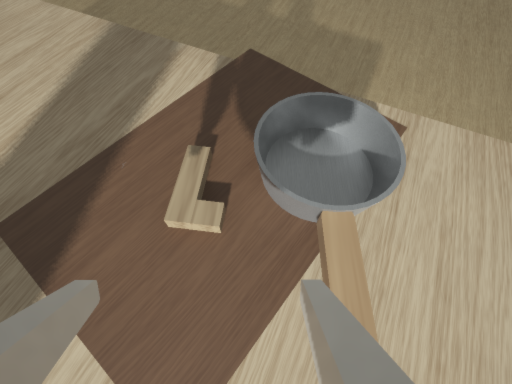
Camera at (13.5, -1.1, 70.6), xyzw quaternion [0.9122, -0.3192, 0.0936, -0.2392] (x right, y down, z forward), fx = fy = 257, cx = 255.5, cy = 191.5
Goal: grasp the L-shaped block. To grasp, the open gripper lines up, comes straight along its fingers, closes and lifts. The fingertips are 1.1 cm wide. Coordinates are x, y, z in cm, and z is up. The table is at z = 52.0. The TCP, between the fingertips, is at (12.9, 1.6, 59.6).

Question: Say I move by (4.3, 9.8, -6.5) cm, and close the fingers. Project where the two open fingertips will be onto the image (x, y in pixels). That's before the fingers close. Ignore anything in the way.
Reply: (143, 170) and (242, 170)

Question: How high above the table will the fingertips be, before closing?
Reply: 1.0 cm

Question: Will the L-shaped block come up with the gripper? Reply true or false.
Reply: true
